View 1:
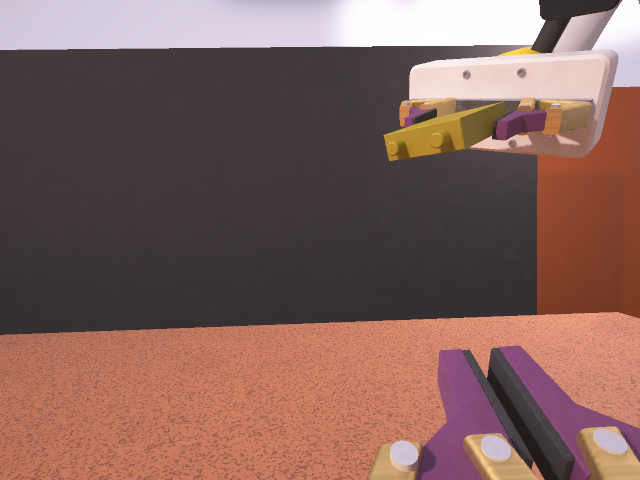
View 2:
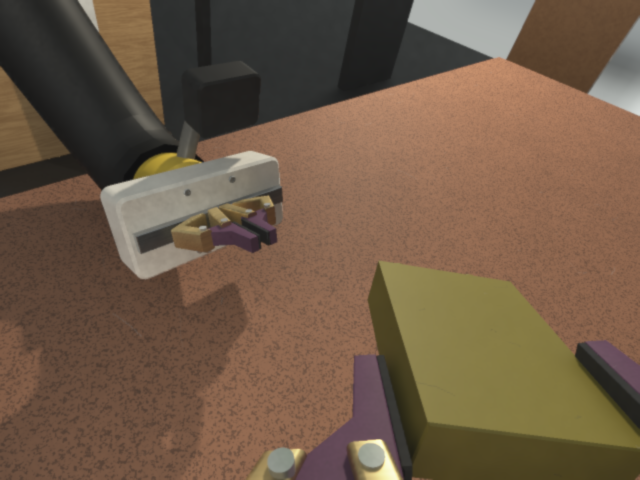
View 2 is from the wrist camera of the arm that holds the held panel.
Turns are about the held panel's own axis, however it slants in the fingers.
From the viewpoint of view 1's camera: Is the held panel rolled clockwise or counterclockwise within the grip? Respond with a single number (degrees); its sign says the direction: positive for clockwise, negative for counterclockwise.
-14
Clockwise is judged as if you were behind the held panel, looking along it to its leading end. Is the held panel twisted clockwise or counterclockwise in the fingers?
Clockwise
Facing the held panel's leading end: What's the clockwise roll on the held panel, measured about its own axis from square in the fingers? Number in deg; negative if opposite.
-14
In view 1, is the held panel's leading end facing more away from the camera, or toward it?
Toward
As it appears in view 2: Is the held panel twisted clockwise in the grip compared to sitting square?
Yes
